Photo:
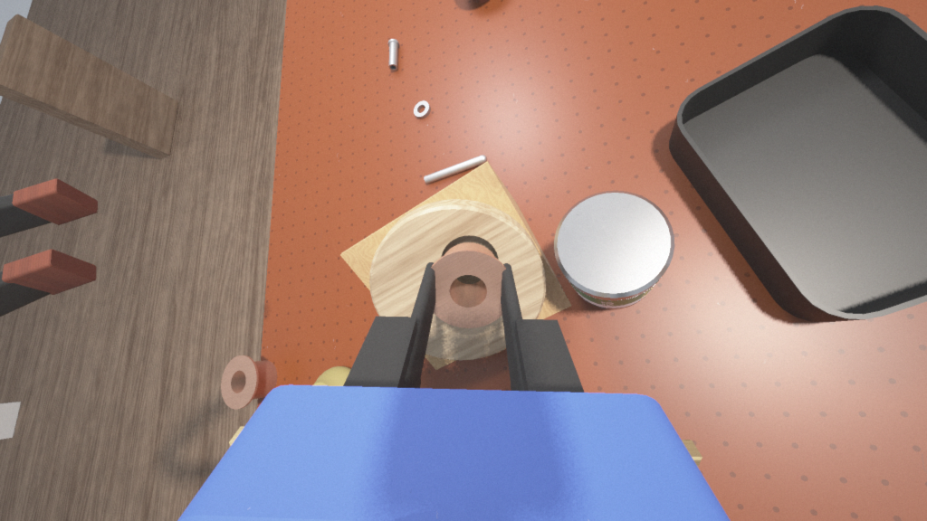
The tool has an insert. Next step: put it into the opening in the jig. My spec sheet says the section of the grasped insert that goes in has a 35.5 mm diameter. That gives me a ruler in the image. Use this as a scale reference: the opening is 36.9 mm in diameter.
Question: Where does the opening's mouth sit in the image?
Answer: x=469, y=262
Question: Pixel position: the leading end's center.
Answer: x=469, y=269
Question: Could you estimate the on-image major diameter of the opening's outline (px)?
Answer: 58 px
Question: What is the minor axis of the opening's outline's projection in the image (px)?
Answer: 52 px
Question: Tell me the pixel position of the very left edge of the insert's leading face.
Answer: x=440, y=268
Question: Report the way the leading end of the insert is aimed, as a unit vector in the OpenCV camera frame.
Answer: [0.03, -0.42, 0.91]
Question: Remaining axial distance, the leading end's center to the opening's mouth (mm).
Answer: 9.5 mm
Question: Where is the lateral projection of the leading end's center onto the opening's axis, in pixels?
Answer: x=469, y=269
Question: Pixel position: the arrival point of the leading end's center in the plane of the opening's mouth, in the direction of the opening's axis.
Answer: x=469, y=263
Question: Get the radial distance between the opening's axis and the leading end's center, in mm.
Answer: 0.3 mm
